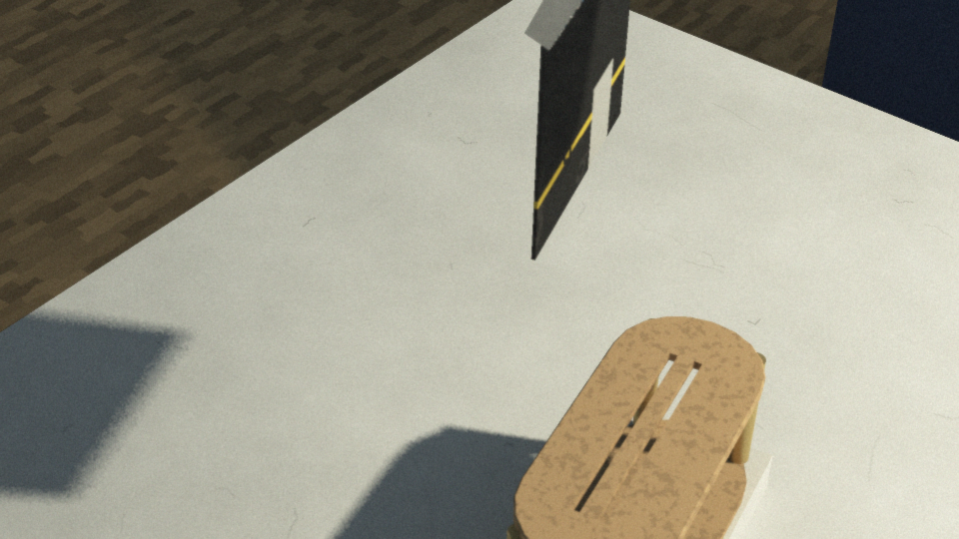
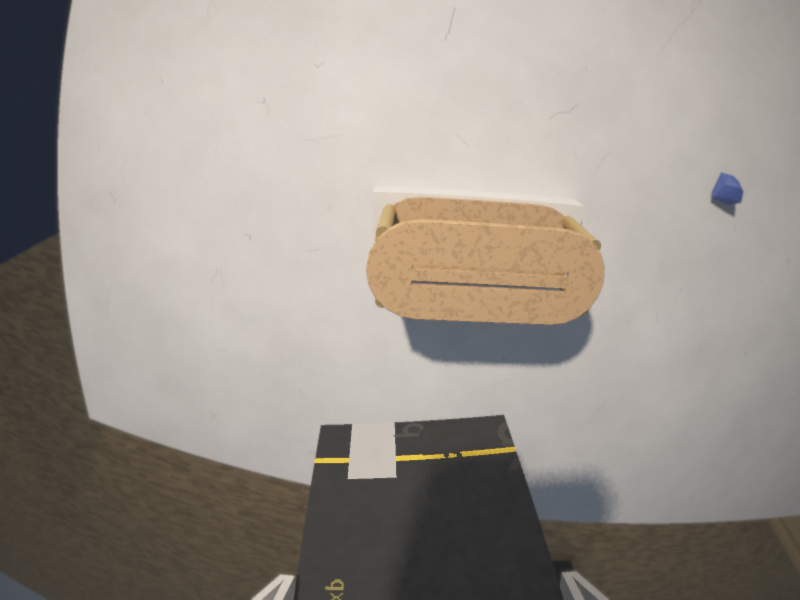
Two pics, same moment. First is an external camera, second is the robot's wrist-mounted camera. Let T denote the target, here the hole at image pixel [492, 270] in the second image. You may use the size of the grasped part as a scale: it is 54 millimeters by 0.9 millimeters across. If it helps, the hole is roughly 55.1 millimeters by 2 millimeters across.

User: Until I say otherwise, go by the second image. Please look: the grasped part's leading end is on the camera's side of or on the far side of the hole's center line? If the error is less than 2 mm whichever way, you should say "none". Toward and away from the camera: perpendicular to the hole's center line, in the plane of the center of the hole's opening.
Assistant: far side
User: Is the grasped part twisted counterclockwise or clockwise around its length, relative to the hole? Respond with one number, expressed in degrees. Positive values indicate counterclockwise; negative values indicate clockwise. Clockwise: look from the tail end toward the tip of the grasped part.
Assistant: 4
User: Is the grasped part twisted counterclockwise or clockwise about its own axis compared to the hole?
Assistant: counterclockwise
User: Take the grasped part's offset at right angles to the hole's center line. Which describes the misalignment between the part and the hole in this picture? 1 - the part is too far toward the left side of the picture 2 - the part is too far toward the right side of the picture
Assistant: 1
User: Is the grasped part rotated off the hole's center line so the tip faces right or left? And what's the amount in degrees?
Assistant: left, 4°
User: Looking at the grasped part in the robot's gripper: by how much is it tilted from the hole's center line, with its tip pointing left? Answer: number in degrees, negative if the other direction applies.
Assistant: 4
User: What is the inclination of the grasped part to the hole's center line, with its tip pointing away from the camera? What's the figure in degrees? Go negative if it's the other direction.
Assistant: 0
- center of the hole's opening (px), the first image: (652, 437)
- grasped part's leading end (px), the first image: (577, 183)
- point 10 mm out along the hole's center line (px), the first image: (656, 404)
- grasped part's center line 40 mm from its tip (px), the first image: (588, 33)
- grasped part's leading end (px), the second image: (412, 422)
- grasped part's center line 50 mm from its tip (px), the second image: (425, 569)
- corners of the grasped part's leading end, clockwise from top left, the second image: (325, 424), (499, 414), (499, 416), (325, 426)
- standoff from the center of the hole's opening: 41.1 mm
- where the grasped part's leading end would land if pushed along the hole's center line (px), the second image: (414, 348)
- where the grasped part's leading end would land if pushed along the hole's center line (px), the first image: (566, 325)
